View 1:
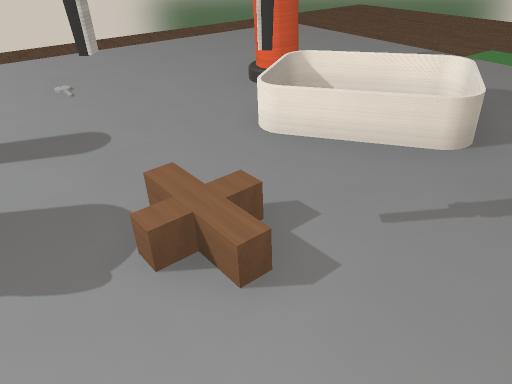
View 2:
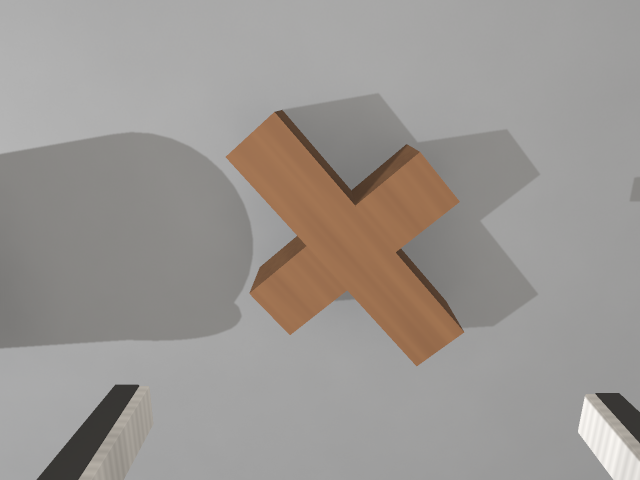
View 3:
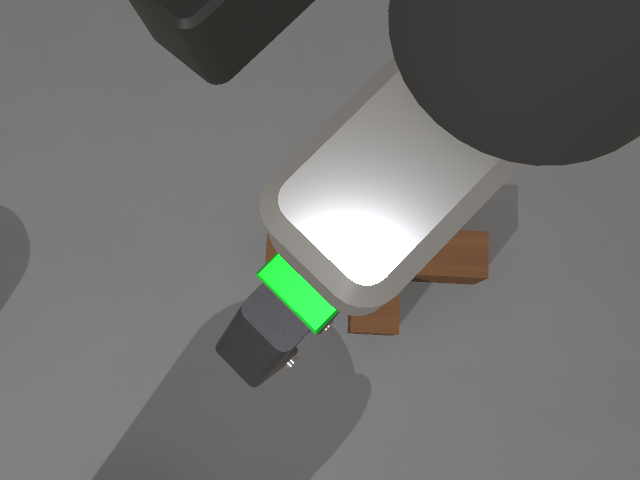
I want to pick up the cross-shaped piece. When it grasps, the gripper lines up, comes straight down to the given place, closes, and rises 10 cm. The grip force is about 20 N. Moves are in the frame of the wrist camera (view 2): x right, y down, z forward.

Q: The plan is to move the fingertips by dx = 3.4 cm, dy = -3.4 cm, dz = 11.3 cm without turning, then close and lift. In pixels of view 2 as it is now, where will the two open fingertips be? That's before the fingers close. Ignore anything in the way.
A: (315, 241) and (517, 244)

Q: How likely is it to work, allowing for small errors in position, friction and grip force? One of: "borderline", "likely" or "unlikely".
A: unlikely

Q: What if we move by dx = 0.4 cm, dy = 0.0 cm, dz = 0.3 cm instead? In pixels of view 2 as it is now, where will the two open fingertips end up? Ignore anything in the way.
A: (176, 400) and (593, 407)

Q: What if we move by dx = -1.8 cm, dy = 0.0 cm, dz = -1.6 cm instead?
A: (21, 434) and (528, 444)

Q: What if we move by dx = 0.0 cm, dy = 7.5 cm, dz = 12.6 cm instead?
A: (245, 469) and (435, 472)

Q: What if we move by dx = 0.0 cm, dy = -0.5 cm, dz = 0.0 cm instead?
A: (152, 382) and (580, 389)

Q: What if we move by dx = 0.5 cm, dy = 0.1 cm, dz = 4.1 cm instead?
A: (217, 358) and (520, 363)

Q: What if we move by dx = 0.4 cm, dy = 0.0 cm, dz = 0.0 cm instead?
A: (172, 404) and (600, 412)
